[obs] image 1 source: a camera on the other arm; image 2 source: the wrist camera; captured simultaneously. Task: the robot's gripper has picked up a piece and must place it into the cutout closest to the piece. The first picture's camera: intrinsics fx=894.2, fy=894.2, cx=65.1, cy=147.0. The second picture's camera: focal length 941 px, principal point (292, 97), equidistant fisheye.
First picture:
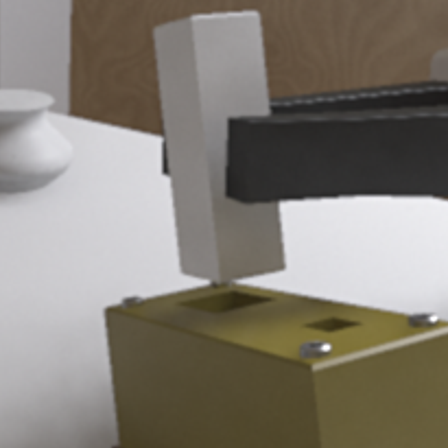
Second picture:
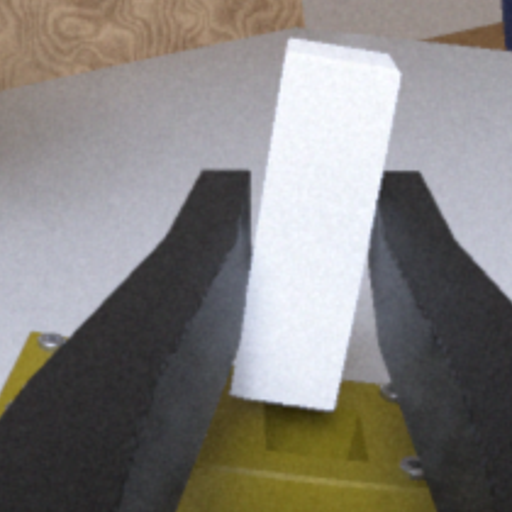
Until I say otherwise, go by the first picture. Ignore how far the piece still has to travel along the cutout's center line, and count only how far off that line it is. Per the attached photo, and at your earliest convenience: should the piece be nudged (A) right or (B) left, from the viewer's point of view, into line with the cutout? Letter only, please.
B
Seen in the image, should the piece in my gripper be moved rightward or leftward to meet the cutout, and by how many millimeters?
Leftward, 2 mm
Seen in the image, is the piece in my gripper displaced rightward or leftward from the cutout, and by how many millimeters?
Rightward, 2 mm
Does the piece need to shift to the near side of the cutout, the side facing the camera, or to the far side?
far
